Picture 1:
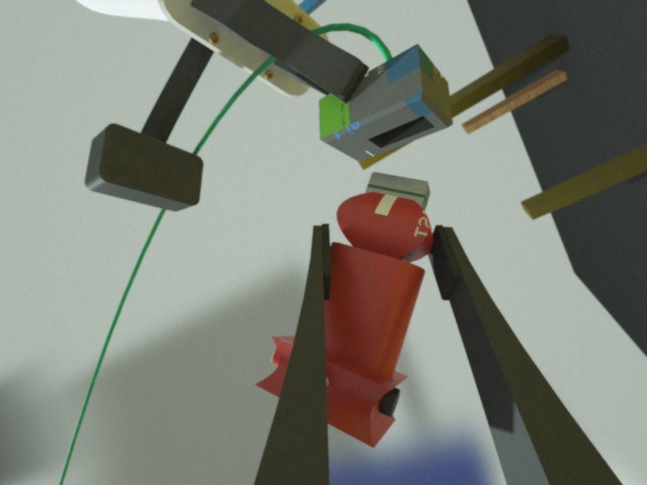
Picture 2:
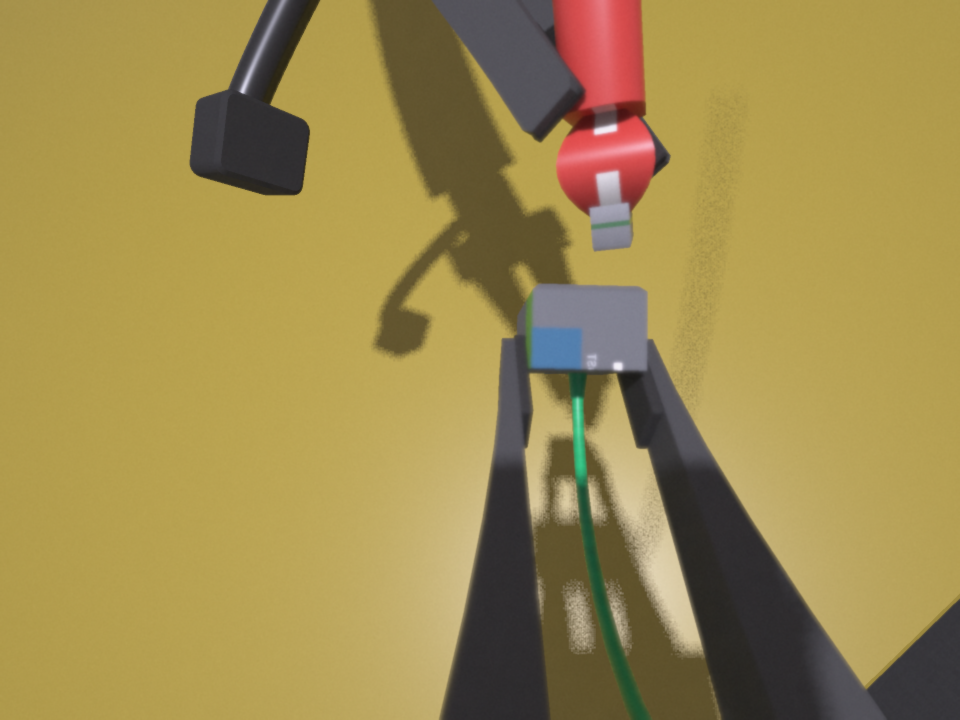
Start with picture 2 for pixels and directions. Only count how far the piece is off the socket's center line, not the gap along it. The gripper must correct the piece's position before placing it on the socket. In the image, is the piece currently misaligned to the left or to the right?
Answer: To the right
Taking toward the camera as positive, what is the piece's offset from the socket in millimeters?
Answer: 2.7 mm
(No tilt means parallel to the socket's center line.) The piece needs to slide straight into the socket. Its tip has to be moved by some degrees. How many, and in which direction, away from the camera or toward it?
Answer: 21 degrees, toward the camera.
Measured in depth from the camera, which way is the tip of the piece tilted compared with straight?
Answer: Away from the camera
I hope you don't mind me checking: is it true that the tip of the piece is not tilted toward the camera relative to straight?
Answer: Yes
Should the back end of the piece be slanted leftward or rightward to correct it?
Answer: It should be slanted rightward.
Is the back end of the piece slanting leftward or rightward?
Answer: It slants leftward.
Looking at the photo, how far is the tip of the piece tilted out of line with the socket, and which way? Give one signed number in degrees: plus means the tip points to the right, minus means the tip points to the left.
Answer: 5°
